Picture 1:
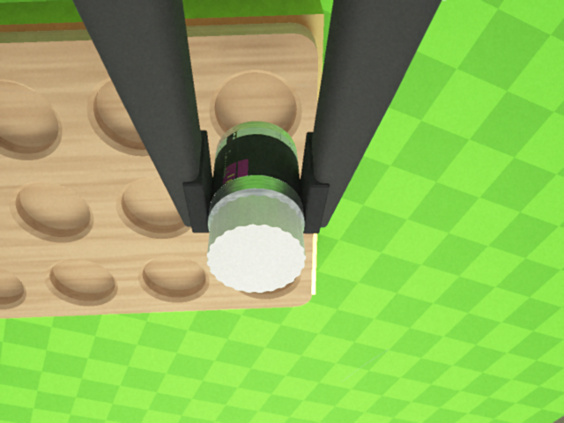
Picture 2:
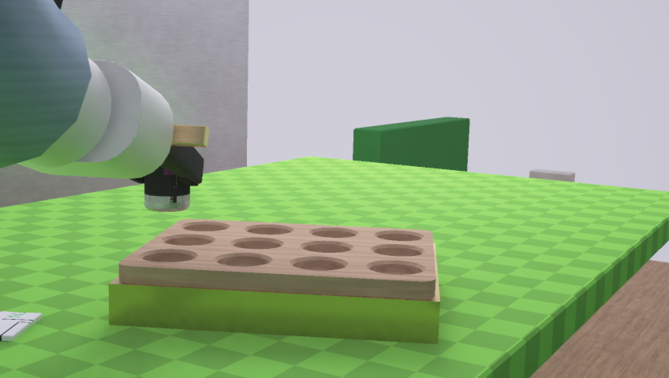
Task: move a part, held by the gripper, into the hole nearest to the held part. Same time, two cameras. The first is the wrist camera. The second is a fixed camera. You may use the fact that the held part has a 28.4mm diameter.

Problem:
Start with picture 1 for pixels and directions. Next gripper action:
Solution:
It's lined up and straight, so slide it straight in.
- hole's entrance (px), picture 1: [255, 113]
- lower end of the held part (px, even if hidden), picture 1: [256, 153]
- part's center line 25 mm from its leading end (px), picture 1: [256, 198]
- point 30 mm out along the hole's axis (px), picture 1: [255, 155]
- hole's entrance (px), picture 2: [168, 255]
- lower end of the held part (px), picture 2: [167, 208]
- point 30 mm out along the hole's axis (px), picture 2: [168, 209]
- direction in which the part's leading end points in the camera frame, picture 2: [-0.03, 0.99, 0.14]
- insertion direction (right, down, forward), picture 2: [-0.03, 0.99, 0.15]
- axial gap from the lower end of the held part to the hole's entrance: 30.6 mm
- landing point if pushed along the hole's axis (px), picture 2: [167, 255]
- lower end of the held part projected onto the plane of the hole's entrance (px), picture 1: [257, 110]
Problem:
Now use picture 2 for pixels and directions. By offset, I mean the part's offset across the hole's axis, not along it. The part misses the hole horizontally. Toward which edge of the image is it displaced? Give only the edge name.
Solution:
left
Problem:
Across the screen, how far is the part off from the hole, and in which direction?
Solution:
0.9 mm to the left
